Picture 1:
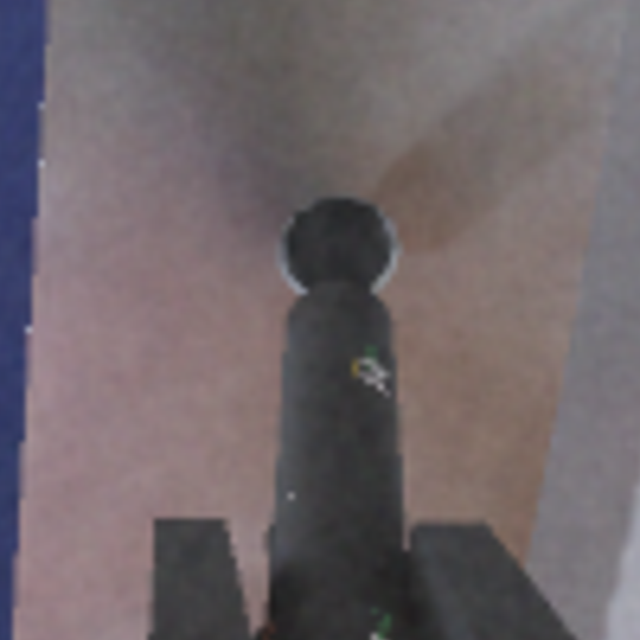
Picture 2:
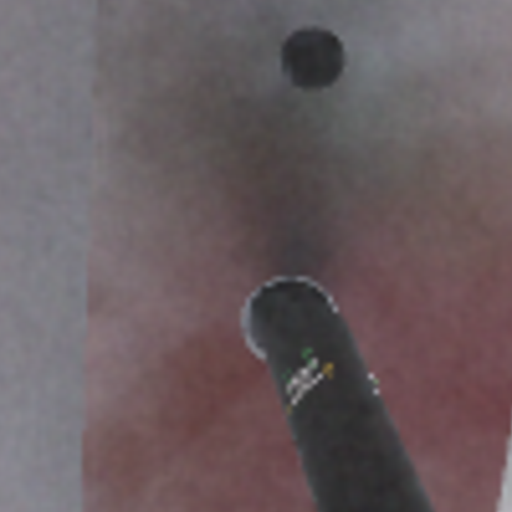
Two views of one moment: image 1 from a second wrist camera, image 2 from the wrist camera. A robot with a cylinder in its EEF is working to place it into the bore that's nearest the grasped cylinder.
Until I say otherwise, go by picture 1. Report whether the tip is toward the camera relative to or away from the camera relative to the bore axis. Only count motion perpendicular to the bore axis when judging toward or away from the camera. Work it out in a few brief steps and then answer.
Picture 1: tip at (339, 330), bore at (338, 251)
Picture 2: tip at (306, 339), bore at (290, 322)
Let g be the gap along the axis, d the offset away from picture 1's camera, and s the offset to the right in picture 1
s ≈ -2.4 mm
In picture 1 it looks 7.7 mm out along the axis: 0.4 g + 0.92 d + 0.01 s = 7.7
In picture 2 it looks 2.4 mm out along the axis: 0.4 g - 0.9 d + 0.19 s = 2.4
Solving: g = 13.2 mm, d = 2.7 mm
Final answer: Away
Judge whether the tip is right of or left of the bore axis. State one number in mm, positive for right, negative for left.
-2.4
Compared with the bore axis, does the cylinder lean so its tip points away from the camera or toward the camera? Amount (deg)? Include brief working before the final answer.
Tip at (339, 330)
50 mm back along its center line: (338, 588)
If it were straight, that would be at (411, 594)
The difference has a component of 22.7 px toward the camera
At about 10.42 px/mm, that's 22.7 / 10.42 = 2.2 mm
Its back end leans asin(2.2 / 50) = 3° that way, so its tip points away from the camera
Final answer: Away, 3°
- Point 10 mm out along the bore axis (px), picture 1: (350, 288)
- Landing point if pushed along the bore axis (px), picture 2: (301, 300)
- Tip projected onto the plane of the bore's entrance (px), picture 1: (324, 279)
